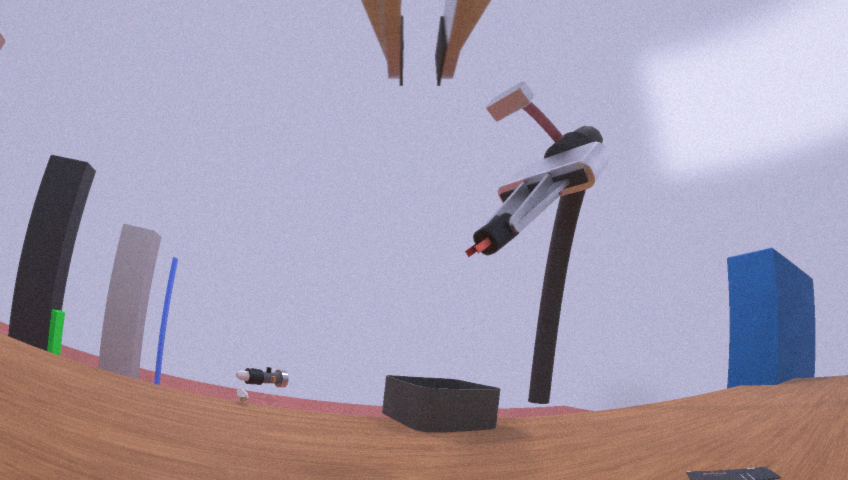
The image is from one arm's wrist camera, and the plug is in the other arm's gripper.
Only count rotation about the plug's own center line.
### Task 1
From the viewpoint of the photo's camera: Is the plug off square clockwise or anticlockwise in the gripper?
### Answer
anticlockwise
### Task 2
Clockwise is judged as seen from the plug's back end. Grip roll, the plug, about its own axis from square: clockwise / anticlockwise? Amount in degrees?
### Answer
clockwise, 9 deg
